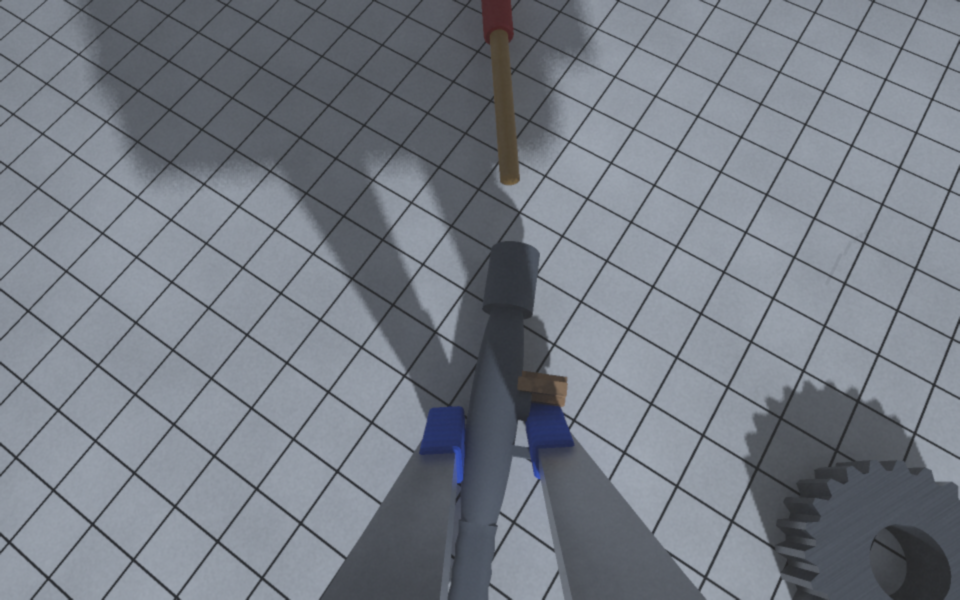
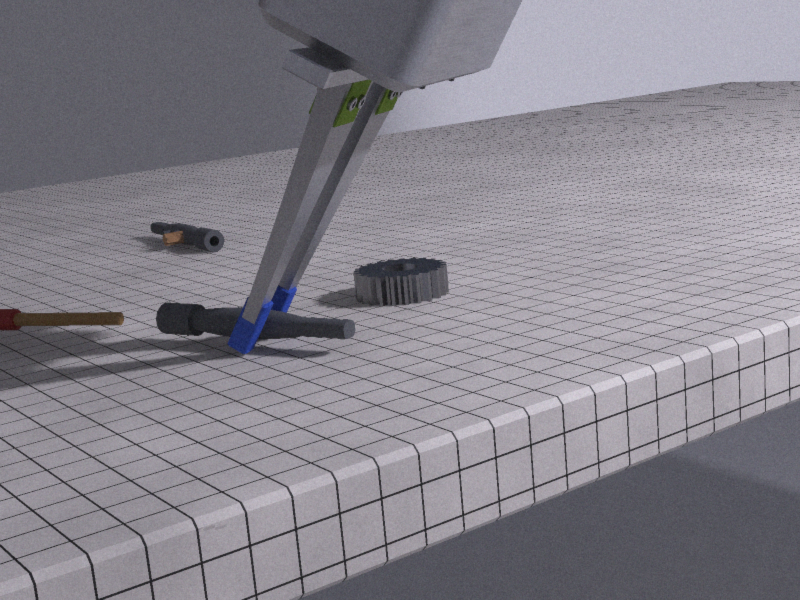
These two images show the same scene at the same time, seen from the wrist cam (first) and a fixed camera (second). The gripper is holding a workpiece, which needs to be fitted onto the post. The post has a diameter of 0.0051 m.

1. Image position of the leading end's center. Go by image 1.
x=515, y=251
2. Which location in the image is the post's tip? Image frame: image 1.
x=510, y=180
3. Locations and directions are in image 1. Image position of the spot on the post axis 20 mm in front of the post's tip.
x=515, y=253
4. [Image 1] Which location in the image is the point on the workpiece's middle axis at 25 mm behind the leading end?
x=501, y=353
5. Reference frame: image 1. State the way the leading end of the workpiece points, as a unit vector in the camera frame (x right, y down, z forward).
[0.15, -0.94, 0.31]
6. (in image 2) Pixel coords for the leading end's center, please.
x=165, y=318
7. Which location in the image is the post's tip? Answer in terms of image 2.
x=120, y=318
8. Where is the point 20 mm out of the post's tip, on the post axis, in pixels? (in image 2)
x=167, y=318
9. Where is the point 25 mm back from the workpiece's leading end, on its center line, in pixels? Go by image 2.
x=219, y=321
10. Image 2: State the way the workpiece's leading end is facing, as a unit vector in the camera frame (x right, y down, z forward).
[-0.87, -0.04, 0.49]
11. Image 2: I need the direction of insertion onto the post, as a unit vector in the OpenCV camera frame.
[-0.95, 0.01, 0.32]
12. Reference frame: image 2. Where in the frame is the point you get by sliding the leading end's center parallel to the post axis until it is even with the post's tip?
x=120, y=318
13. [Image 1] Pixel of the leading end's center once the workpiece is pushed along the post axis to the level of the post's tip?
x=510, y=179
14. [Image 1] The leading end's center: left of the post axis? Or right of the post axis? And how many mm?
0.0 mm
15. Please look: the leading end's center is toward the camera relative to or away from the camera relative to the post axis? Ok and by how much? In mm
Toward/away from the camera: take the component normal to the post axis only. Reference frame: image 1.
0.1 mm toward
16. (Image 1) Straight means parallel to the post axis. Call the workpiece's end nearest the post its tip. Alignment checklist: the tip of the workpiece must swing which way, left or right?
left
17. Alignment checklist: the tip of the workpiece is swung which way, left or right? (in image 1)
right
